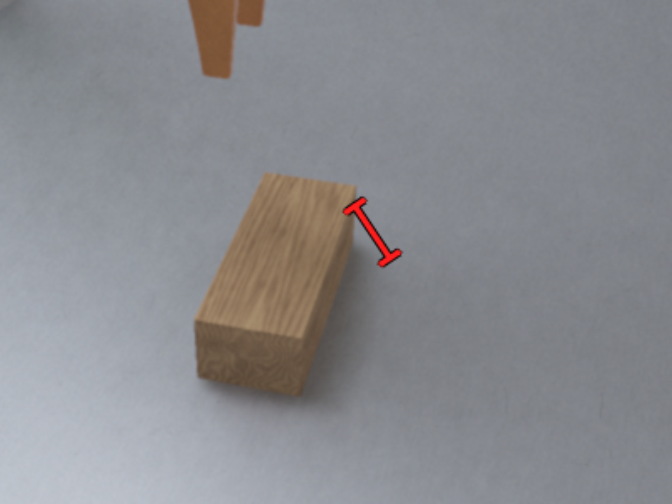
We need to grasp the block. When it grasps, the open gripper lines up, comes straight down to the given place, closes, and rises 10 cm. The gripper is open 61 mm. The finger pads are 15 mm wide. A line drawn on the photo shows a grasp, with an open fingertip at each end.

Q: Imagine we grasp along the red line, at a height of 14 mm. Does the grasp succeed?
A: No
